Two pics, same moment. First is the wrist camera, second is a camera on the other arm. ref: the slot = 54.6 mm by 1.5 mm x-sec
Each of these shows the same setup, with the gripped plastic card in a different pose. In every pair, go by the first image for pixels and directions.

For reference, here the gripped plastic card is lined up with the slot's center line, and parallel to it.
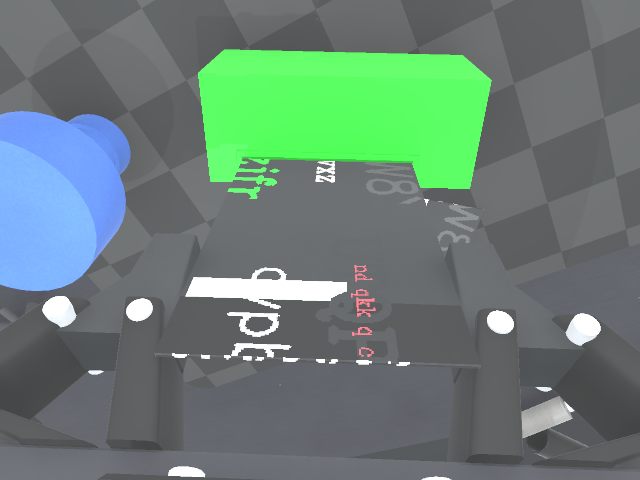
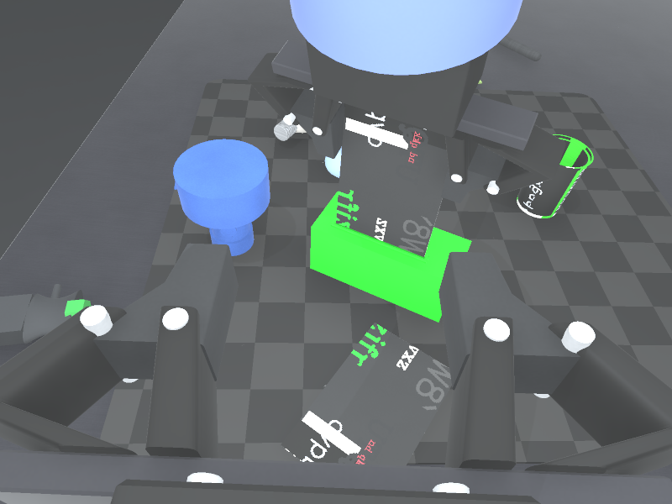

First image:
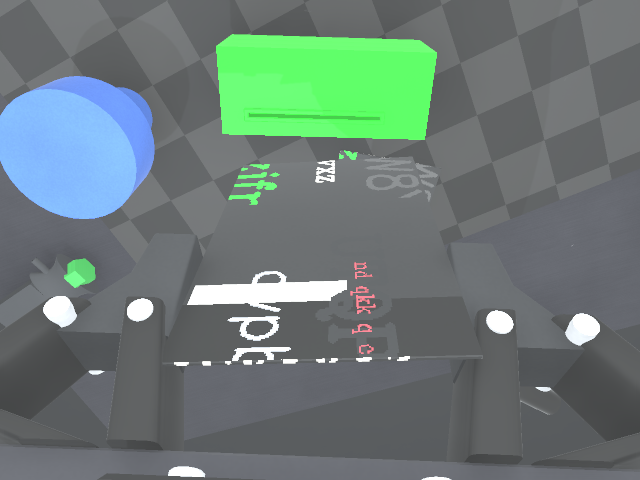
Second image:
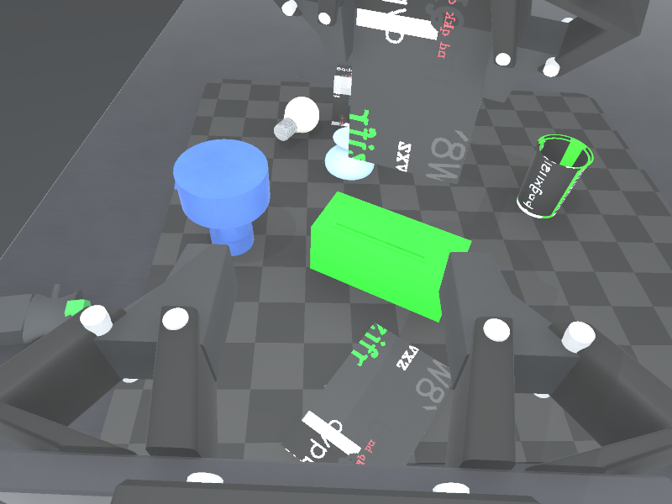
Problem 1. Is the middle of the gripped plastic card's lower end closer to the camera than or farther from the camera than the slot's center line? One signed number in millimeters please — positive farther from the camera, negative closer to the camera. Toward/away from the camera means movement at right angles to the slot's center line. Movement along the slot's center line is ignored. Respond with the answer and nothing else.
0
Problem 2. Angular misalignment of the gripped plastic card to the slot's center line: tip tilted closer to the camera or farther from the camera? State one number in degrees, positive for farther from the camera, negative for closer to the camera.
-2
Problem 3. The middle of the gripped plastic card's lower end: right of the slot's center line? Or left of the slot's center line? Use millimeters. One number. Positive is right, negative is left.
5
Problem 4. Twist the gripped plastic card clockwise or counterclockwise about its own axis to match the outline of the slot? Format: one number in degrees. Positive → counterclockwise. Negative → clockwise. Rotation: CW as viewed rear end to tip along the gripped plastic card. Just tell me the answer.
-5
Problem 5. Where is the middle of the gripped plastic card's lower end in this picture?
(327, 161)

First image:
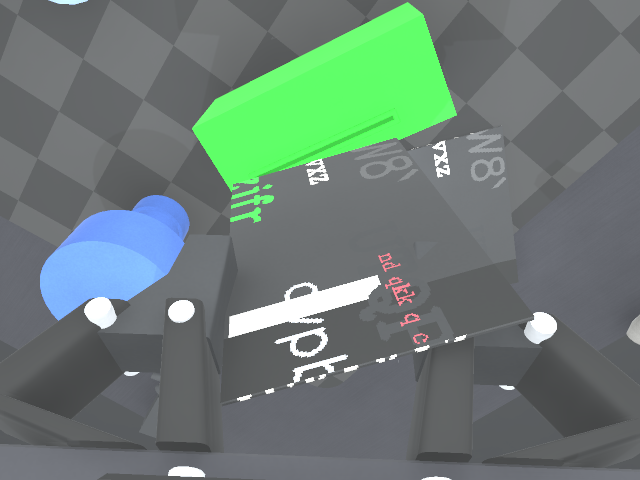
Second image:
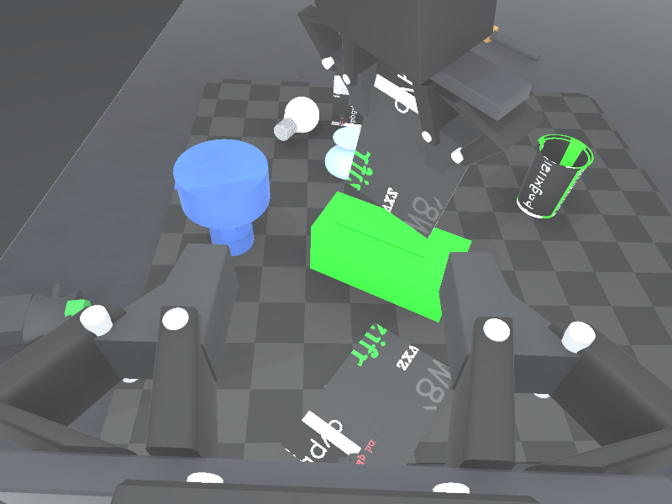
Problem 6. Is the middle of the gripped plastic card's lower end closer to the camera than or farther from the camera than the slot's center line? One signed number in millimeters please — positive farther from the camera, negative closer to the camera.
-3
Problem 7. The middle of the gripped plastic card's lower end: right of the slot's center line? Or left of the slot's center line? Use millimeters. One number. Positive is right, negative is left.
-2
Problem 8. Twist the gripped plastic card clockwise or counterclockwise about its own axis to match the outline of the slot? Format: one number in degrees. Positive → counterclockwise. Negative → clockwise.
12
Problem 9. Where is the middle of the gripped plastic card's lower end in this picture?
(314, 161)

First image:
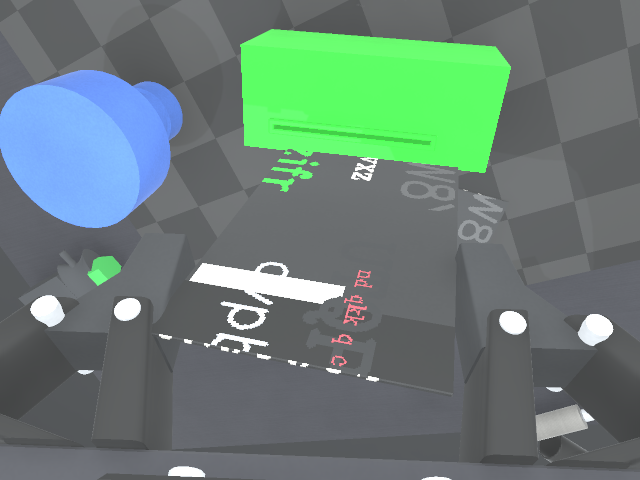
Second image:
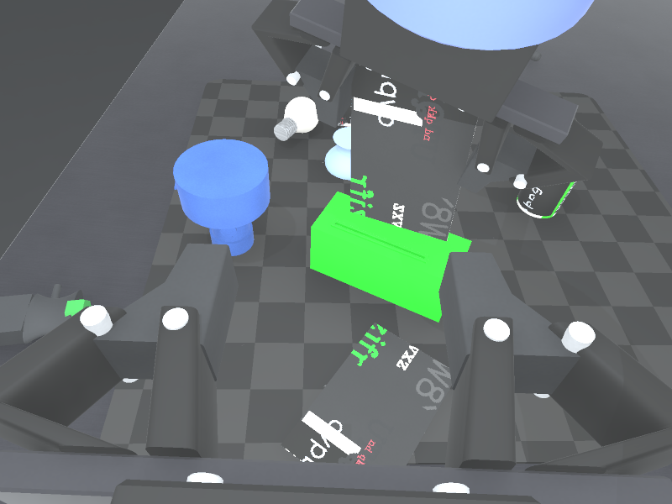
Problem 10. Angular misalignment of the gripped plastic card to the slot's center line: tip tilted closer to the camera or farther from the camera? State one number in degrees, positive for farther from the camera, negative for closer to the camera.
-3
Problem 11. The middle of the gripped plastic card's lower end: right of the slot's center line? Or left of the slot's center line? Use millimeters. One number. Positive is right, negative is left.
9
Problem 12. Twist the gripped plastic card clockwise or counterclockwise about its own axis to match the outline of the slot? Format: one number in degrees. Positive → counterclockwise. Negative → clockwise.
-2
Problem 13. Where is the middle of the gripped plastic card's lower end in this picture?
(370, 158)

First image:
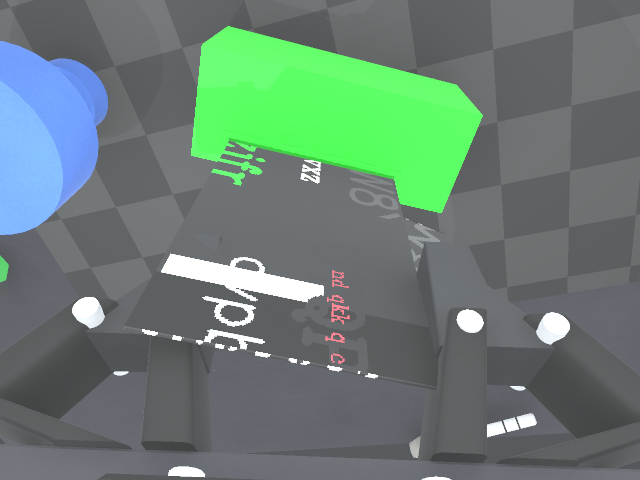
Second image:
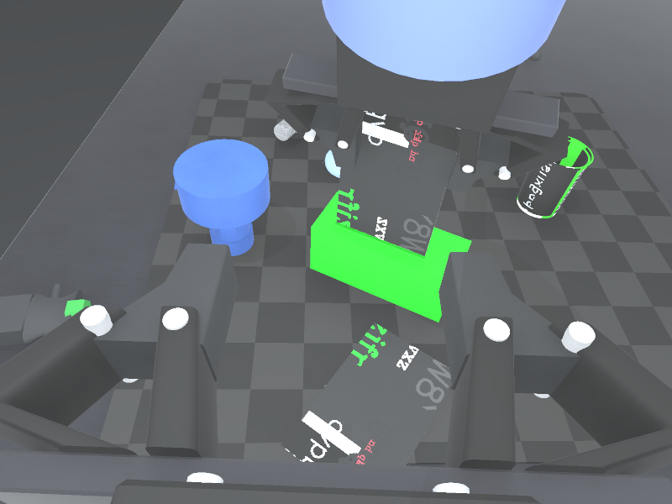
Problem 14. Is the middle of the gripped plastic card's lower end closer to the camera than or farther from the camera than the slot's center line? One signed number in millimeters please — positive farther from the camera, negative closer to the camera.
0
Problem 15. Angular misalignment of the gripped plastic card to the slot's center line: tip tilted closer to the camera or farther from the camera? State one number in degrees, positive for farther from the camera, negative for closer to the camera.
0
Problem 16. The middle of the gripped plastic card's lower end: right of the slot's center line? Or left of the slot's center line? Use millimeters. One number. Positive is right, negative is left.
0
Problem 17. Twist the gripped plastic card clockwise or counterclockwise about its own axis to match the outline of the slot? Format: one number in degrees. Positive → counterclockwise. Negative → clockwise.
0
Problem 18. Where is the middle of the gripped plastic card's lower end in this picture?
(312, 161)
